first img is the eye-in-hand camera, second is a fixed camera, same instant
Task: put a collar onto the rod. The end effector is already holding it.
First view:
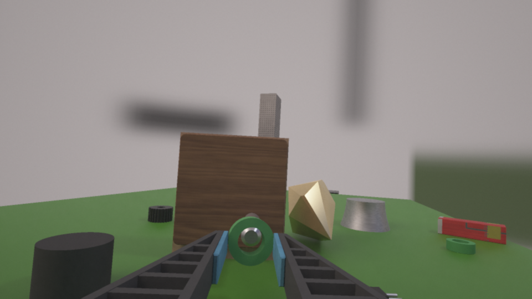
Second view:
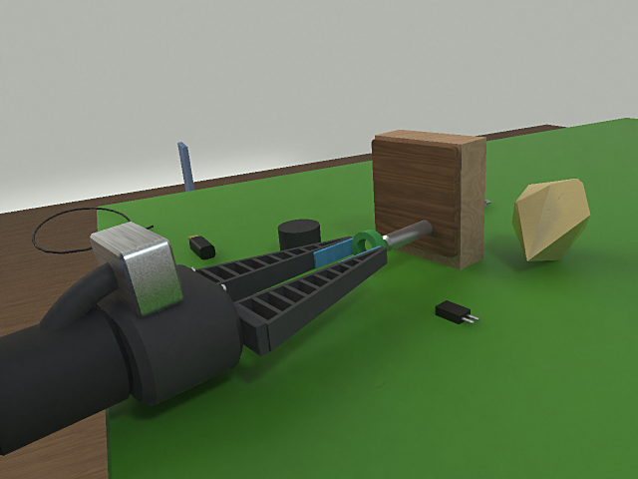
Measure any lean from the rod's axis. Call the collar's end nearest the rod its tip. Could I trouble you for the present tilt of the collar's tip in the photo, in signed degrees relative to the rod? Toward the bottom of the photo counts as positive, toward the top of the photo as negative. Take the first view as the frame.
+6°

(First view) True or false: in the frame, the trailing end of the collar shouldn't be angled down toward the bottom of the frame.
False

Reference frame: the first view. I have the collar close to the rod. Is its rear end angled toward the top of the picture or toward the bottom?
Top

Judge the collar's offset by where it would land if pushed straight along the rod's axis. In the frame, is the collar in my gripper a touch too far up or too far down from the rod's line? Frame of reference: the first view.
up

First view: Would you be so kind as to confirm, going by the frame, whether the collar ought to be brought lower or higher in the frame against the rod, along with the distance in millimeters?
Lower, 1.8 mm

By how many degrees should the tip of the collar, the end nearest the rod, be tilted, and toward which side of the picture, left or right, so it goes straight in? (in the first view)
8° to the right

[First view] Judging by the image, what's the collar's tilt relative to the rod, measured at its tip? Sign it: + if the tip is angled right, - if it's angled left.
-8°
